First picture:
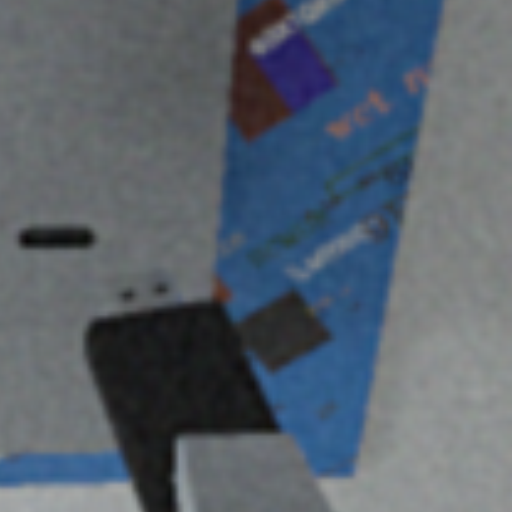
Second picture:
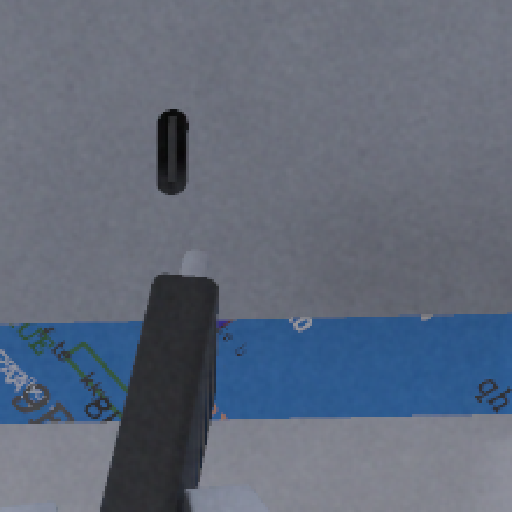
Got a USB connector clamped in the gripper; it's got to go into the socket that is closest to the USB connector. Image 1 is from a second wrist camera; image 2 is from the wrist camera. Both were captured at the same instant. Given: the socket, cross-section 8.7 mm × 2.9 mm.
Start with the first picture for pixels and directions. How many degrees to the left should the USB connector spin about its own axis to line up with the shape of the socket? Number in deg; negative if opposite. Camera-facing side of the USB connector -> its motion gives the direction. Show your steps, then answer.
Across its leading end, its midline runs from (97, 284) to (171, 273)
Matched to the socket, that would run from (97, 284) to (171, 273)
So it's rolled about 0°
Answer: 0
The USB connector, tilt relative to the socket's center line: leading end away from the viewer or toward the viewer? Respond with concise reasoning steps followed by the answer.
If it were straight, the USB connector would be seen about 35° from end-on
It's seen about 48° from end-on
Its back end leans 48 - 35 = 13° away from the viewer, so its leading end points toward the viewer
Answer: toward
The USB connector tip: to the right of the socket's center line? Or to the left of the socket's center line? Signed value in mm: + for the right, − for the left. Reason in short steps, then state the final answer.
Leading end at (134, 278), socket at (57, 238)
Gap along the axis ≈ 10.9 mm
Pushed straight in, it lands at (126, 222)
Its miss has a component of 70.7 px to the right
Scale that way ≈ 8.97 px/mm
Offset = 70.7 / 8.97 = 7.9 mm
Answer: +7.9
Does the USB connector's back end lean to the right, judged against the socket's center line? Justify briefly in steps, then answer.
Leading end at (134, 278)
20 mm back along its center line: (191, 419)
If it were straight, that would be at (150, 397)
The difference has a component of 39.8 px to the right
At about 10.24 px/mm, that's 39.8 / 10.24 = 3.9 mm
Its back end leans asin(3.9 / 20) = 11° that way, so its leading end points to the left
Answer: yes
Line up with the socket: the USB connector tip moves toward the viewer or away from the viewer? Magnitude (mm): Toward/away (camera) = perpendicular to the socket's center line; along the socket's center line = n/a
away, 1.1 mm
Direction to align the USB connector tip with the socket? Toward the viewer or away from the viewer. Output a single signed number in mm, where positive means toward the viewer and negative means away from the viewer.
-1.1
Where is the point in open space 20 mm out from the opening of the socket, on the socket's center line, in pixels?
(65, 346)
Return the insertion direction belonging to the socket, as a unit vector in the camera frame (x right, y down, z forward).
[-0.09, -0.71, 0.70]
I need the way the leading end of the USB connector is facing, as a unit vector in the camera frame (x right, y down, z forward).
[-0.29, -0.80, 0.52]
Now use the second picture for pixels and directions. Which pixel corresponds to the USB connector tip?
(196, 283)
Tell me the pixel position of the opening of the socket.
(172, 153)
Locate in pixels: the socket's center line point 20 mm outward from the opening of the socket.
(181, 256)
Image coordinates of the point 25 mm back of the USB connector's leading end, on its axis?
(155, 484)
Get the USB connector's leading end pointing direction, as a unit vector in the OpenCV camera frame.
[0.19, -0.77, 0.60]
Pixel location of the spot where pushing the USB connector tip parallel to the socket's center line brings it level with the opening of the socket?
(191, 227)
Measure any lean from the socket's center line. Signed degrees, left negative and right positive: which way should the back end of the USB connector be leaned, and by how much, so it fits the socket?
+12°
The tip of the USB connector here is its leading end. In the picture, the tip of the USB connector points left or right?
right
